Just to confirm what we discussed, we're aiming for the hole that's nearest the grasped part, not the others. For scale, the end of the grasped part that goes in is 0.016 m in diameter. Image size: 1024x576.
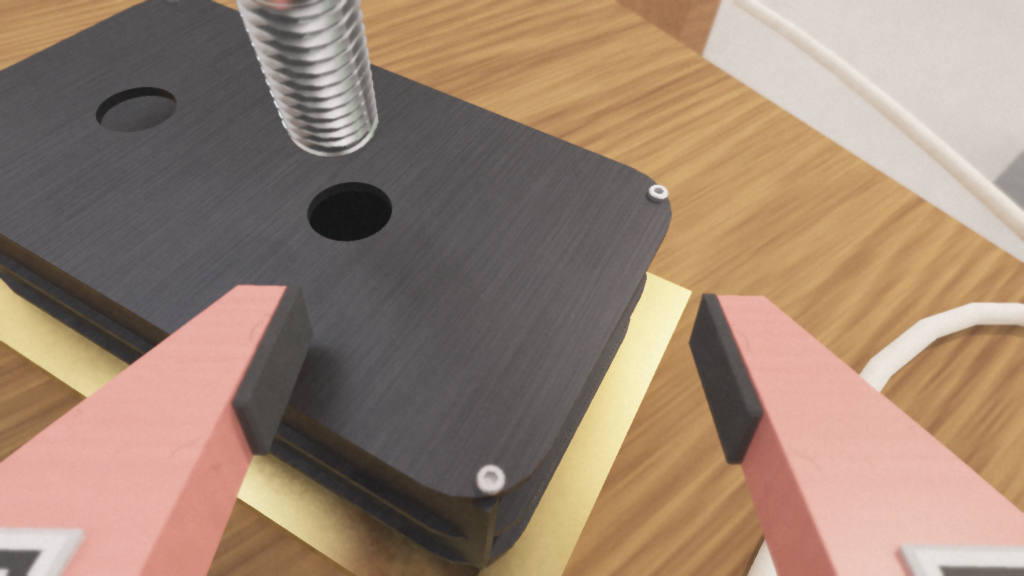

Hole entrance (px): (350, 210)
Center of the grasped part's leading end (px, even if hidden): (332, 121)
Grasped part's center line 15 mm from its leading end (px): (315, 61)
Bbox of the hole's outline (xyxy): [307, 182, 392, 241]
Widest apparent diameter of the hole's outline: 85 px
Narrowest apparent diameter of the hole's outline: 59 px
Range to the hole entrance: 12.6 cm
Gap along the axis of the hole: 0.0216 m
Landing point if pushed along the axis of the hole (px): (350, 209)
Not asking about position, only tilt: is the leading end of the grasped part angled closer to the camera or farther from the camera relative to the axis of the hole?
Farther
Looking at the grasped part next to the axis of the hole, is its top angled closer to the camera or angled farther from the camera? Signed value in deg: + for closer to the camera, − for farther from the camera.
+17
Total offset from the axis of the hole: 0.0002 m
